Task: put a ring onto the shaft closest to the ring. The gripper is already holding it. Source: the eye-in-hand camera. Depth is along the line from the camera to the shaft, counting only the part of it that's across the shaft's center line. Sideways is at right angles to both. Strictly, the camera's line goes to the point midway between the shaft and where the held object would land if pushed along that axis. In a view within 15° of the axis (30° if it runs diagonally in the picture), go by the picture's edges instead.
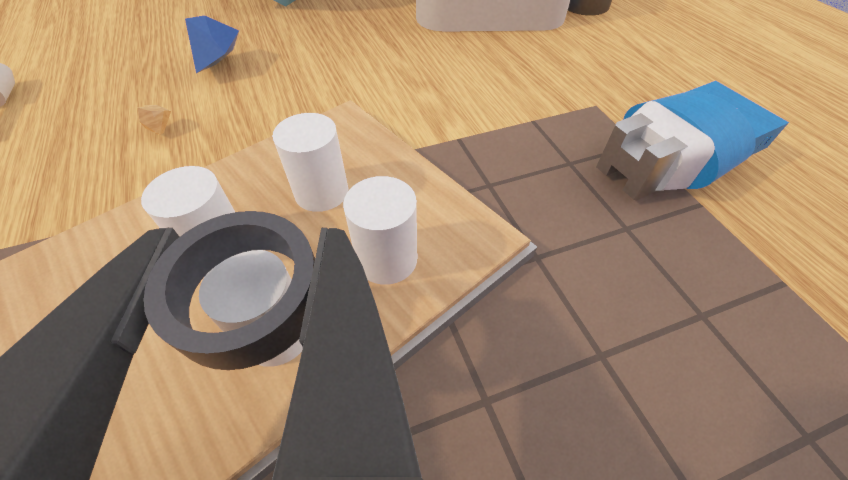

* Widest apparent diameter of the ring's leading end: 162 px
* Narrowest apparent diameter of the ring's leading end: 122 px
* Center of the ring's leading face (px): (248,296)
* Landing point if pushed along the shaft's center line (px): (255,306)
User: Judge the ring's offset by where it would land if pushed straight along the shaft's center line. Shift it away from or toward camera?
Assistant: Away
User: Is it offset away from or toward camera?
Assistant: Toward
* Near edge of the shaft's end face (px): (263,312)
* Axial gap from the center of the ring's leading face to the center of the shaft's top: 4.6 mm
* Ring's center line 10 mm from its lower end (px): (231,273)
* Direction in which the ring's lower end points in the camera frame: [0.00, 0.57, 0.82]
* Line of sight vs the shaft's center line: 38°
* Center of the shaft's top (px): (243,283)
